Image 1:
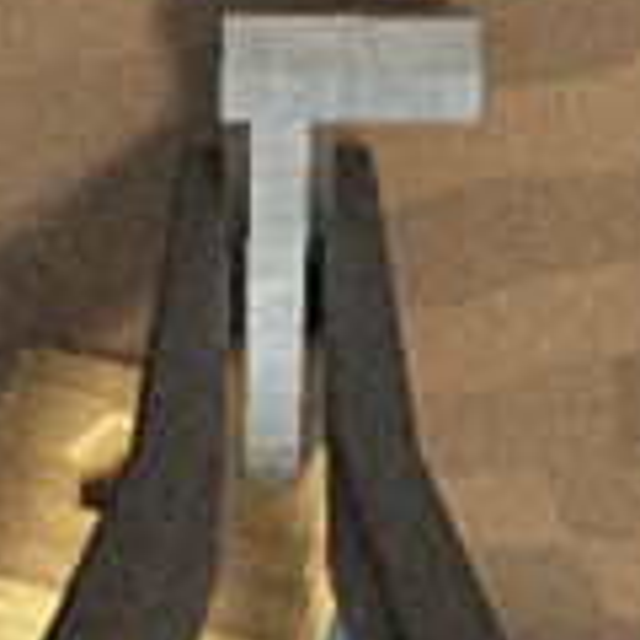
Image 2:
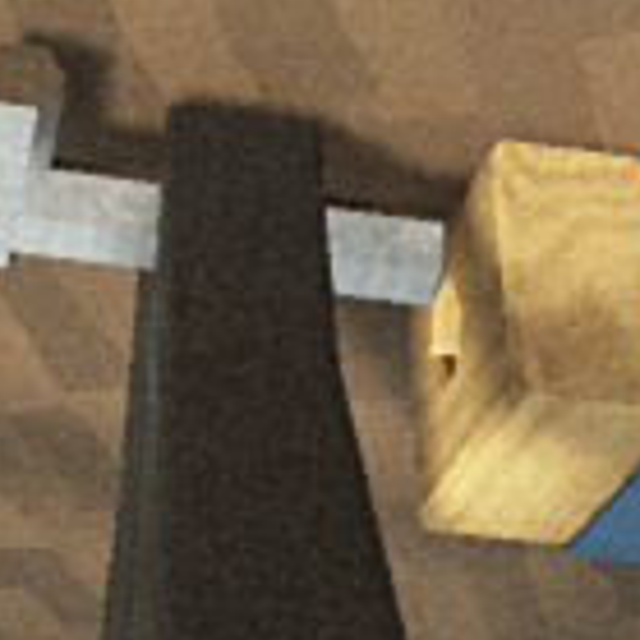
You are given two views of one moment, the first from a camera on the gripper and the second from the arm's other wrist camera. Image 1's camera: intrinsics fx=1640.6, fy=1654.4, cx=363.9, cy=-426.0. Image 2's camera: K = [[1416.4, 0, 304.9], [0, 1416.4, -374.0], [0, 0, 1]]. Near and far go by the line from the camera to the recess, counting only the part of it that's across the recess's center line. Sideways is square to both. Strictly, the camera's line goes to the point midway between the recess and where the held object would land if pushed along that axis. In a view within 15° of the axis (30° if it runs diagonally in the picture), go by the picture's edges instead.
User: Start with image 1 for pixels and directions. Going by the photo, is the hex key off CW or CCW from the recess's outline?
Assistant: It's off 15° CCW.
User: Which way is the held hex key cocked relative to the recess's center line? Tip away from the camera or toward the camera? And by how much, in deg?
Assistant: 0°
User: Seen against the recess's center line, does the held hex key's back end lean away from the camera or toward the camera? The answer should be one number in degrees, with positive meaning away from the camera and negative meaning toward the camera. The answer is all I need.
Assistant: 0
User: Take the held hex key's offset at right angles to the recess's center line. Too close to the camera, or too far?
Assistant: Too close.
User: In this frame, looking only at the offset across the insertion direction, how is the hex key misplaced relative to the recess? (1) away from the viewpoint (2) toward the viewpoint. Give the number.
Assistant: 2
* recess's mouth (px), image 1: [122, 464]
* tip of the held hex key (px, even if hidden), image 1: [271, 452]
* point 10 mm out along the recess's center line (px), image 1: [119, 384]
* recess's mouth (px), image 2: [445, 333]
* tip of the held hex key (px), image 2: [435, 257]
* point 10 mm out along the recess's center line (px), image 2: [350, 322]
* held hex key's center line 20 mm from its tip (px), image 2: [231, 229]
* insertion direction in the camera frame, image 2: [0.98, 0.18, 0.12]
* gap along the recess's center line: 5 mm
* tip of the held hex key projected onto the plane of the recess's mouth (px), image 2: [483, 263]
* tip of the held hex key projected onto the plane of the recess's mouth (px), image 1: [271, 491]
